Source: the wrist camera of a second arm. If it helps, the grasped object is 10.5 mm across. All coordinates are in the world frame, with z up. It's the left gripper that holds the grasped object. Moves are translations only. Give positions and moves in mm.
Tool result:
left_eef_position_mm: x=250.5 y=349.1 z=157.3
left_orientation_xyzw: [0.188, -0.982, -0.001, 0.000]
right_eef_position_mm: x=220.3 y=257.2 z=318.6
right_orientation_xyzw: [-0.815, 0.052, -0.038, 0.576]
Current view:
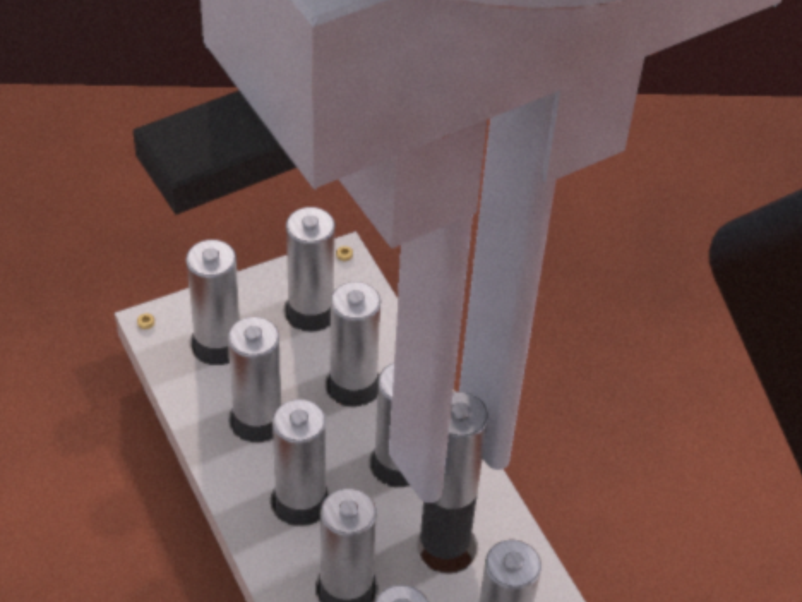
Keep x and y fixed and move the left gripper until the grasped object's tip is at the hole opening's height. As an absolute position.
x=250.5 y=349.1 z=154.2
